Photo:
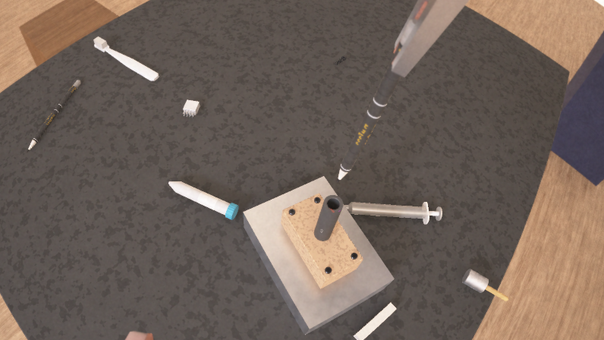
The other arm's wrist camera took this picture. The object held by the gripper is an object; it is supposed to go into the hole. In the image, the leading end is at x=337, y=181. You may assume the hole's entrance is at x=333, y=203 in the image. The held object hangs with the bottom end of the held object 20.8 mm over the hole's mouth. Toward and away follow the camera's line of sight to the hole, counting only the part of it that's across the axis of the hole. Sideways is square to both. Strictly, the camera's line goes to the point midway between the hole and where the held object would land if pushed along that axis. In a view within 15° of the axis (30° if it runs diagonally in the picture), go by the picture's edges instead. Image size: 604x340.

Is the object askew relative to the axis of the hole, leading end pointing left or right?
left
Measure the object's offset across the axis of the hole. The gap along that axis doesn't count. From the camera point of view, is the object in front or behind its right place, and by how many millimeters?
Behind, 3.8 mm
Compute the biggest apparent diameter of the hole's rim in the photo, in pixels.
13 px
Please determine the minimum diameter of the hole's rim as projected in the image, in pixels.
11 px
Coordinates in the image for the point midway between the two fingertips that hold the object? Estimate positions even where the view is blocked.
x=398, y=61
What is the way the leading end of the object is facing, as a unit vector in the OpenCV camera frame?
[-0.15, 0.56, 0.81]
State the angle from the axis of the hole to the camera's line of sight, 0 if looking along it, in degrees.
30°
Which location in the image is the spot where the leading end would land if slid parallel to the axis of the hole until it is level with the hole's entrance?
x=332, y=197
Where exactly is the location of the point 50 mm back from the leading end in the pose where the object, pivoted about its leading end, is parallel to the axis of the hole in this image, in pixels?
x=355, y=130
